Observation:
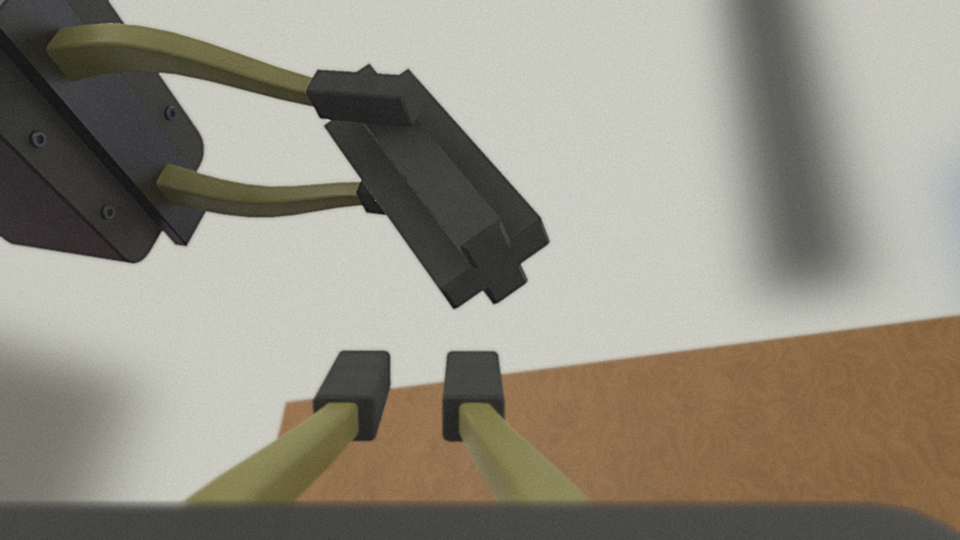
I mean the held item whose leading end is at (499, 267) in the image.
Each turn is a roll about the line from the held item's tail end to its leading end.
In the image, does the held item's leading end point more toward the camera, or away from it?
toward
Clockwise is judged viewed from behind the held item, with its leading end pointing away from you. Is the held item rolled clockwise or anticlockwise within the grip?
clockwise
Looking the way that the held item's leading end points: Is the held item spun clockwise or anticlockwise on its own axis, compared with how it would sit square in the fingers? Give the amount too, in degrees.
6.5° clockwise
